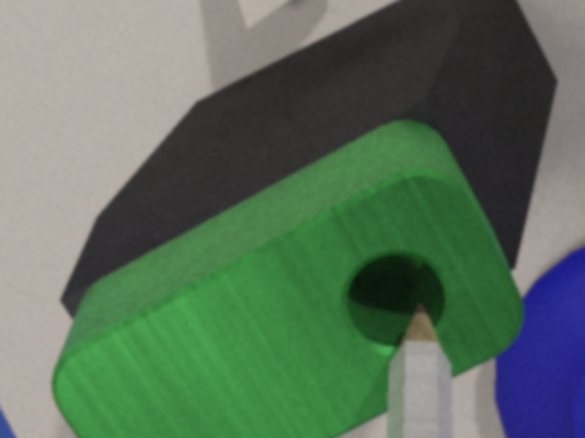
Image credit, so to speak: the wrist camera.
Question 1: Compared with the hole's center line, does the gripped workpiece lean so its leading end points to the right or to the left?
right

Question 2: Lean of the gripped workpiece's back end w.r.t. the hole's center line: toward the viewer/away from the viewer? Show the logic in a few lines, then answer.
If it were straight, the gripped workpiece would be seen about 21° from end-on
It's seen about 31° from end-on
Its back end leans 31 - 21 = 10° away from the viewer, so its leading end points toward the viewer
Answer: away

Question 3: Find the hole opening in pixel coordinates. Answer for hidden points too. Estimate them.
(396, 303)

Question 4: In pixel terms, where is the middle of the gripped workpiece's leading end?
(420, 307)

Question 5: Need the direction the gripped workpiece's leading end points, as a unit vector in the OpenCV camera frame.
[0.07, -0.51, 0.86]

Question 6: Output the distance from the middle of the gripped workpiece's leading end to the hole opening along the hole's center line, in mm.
1.6 mm

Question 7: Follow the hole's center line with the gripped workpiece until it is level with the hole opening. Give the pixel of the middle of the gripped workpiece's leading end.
(420, 303)

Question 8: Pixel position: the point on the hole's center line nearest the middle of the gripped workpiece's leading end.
(397, 307)

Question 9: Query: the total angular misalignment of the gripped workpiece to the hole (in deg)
12 degrees
